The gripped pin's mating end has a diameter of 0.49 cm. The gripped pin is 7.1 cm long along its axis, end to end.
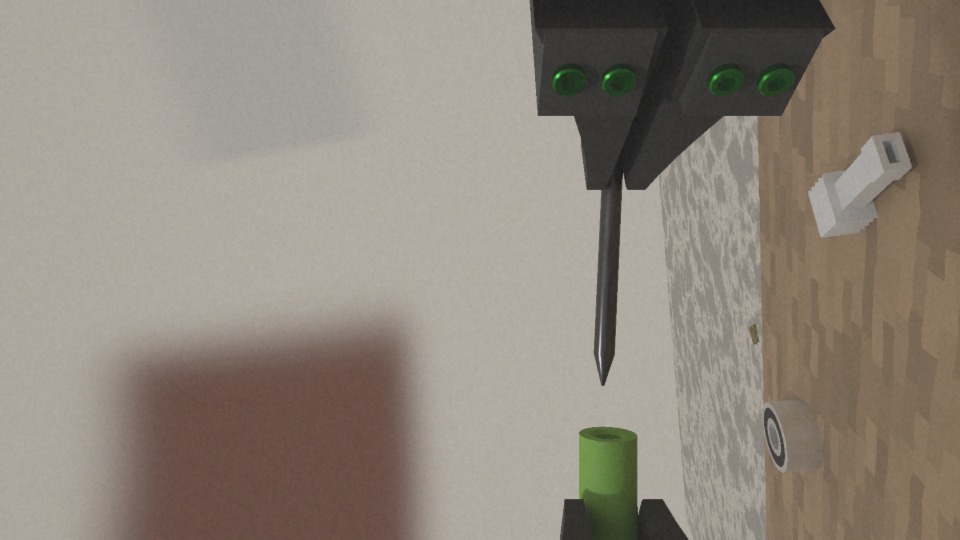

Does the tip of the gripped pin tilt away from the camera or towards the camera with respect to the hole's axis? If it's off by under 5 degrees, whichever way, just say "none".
none
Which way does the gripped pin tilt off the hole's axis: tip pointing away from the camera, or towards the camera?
towards
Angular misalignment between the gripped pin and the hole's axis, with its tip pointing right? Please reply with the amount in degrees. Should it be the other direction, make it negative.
-3
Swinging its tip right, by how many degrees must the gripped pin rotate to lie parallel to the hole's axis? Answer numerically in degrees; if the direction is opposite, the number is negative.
3
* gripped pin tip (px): (602, 385)
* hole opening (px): (607, 434)
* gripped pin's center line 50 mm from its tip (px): (612, 173)
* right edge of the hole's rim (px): (622, 434)
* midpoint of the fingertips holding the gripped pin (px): (611, 170)
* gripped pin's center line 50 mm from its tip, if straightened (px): (602, 171)
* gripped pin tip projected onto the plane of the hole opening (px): (602, 432)
